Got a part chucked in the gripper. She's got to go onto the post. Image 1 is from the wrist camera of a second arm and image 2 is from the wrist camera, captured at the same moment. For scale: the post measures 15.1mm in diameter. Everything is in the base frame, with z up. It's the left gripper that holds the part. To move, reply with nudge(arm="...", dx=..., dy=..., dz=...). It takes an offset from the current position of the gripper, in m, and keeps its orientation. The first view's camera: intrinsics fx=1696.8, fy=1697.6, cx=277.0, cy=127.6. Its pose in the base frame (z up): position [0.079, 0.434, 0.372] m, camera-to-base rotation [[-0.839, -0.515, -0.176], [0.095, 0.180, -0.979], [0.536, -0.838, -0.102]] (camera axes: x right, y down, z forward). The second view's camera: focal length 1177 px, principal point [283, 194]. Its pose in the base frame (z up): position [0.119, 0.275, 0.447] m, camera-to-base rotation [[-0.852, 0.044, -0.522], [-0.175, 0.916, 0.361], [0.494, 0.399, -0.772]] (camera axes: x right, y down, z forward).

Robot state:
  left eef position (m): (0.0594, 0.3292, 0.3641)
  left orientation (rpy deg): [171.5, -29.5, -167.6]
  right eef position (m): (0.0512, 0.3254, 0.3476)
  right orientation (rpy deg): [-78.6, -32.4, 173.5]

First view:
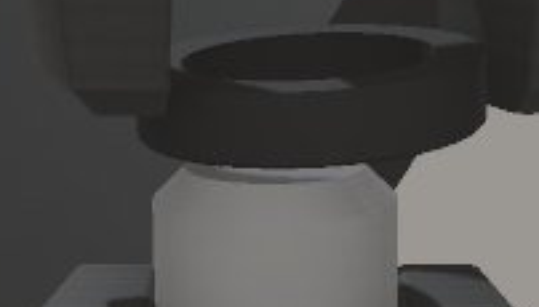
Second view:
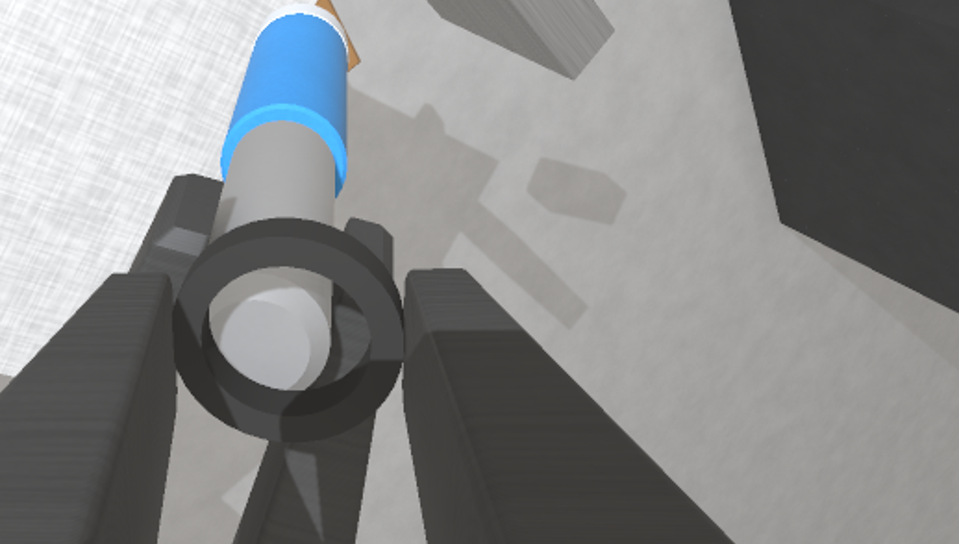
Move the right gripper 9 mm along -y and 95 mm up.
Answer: nudge(arm="right", dx=0.0000, dy=-0.0090, dz=0.0950)

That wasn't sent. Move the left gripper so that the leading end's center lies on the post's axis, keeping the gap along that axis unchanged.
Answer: nudge(arm="left", dx=0.0024, dy=0.0047, dz=-0.0015)
